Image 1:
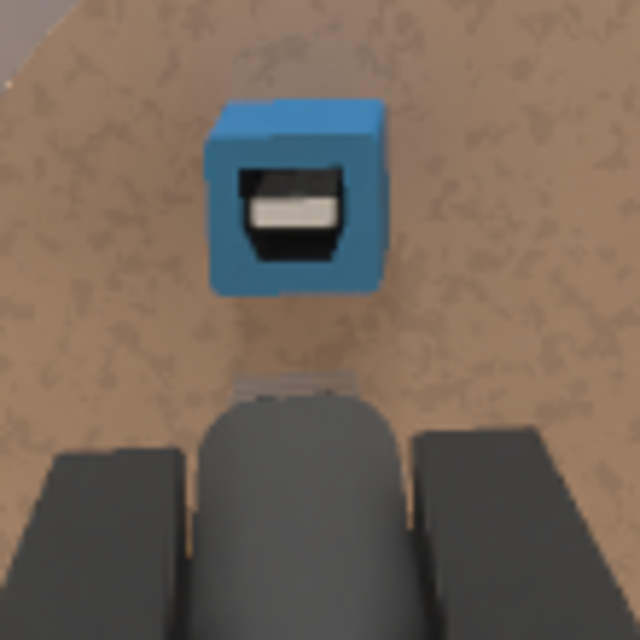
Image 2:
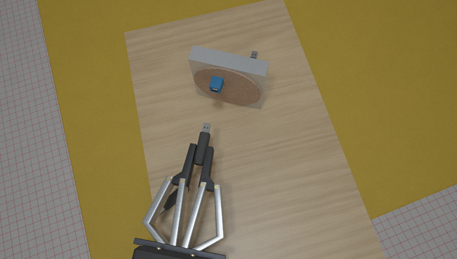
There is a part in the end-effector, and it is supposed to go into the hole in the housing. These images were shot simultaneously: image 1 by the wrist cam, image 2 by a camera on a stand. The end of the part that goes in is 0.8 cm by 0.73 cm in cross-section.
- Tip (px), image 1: x=296, y=426
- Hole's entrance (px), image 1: x=293, y=215
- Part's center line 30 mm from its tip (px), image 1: x=304, y=592
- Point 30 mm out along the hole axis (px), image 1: x=258, y=313
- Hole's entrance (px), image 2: x=214, y=90
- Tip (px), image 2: x=207, y=124
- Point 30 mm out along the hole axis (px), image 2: x=207, y=112
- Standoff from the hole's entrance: 4.30 cm
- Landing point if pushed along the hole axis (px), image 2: x=217, y=92
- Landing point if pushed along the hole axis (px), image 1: x=338, y=264

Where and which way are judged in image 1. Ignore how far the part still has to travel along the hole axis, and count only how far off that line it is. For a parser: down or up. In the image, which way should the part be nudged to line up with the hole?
up

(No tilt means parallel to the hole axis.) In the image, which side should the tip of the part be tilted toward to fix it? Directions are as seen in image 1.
Right

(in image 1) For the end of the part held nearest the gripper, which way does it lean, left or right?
right

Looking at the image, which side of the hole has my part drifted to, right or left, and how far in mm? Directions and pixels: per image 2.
Right, 4.2 mm
